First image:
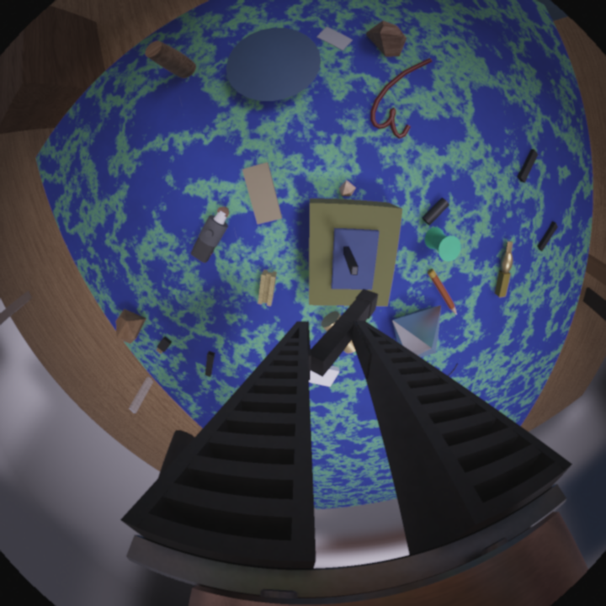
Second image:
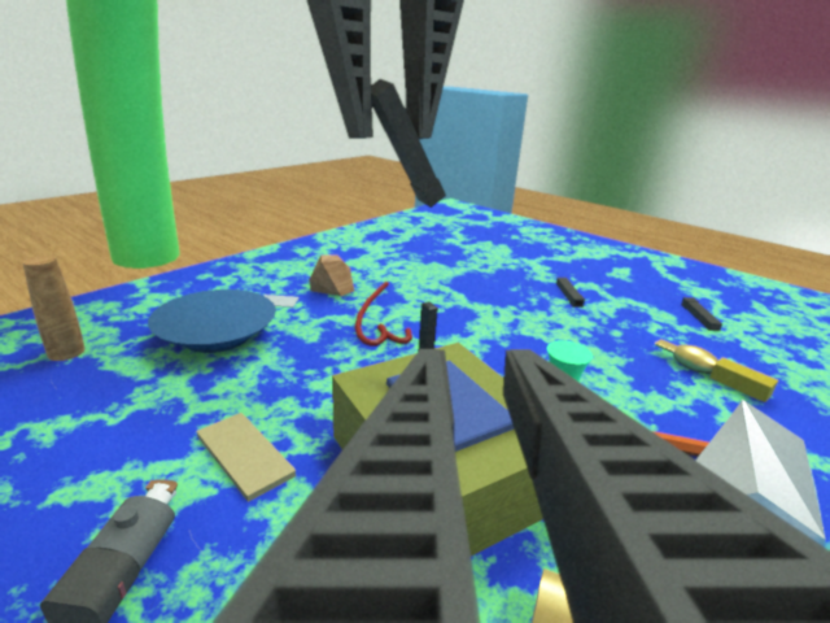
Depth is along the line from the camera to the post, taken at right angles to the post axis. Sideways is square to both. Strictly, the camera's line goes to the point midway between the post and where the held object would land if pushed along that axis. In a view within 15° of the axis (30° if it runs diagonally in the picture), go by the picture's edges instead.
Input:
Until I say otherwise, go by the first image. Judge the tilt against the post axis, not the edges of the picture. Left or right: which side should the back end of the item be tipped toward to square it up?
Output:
Right
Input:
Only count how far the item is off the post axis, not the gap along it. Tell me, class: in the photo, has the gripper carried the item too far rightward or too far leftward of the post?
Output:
It has carried it too far rightward.
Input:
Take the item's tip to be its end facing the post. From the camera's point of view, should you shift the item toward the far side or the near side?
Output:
The far side
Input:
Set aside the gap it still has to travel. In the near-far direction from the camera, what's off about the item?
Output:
It's too near the camera.
